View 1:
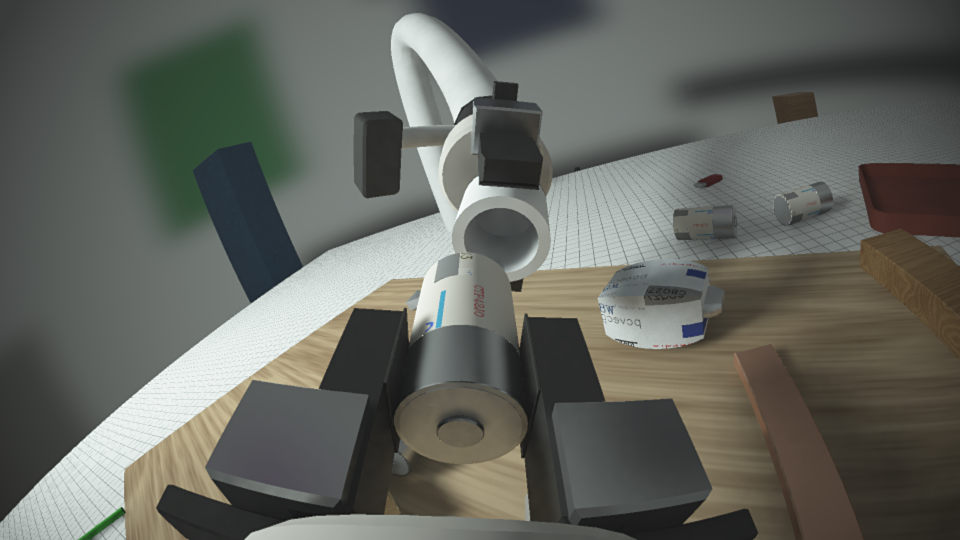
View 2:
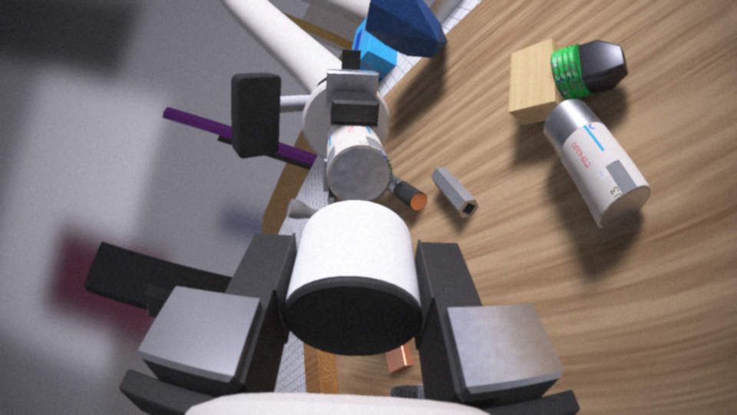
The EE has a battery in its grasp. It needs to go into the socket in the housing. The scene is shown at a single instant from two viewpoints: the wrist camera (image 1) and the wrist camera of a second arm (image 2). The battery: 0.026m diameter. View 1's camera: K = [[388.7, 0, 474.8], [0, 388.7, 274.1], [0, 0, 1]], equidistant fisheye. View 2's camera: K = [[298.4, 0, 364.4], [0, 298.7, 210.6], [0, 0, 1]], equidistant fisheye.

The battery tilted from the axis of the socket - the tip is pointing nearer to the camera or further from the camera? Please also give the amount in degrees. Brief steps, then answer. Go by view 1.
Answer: If it were straight, the battery would be seen about 39° from end-on
It's seen about 32° from end-on
Its back end leans 39 - 32 = 7° nearer to the camera, so its tip points further from the camera
Final answer: Further, 7°

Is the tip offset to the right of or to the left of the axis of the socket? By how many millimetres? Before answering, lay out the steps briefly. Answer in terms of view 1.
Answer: Tip at (466, 291), socket at (501, 241)
Gap along the axis ≈ 30.6 mm
Pushed straight in, it lands at (477, 239)
Its miss has a component of 23.4 px to the left
Scale that way ≈ 2.81 px/mm
Offset = 23.4 / 2.81 = 8.3 mm
Final answer: Left, 8.3 mm
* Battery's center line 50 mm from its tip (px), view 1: (460, 429)
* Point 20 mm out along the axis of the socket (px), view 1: (497, 274)
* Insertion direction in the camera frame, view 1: [0.11, -0.58, 0.81]
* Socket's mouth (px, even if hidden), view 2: (356, 246)
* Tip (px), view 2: (360, 176)
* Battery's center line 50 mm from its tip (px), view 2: (351, 138)
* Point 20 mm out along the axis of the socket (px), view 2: (358, 209)
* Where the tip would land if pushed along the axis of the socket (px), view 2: (357, 226)

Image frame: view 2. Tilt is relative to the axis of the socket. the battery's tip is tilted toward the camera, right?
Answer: yes

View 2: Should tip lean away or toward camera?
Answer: away
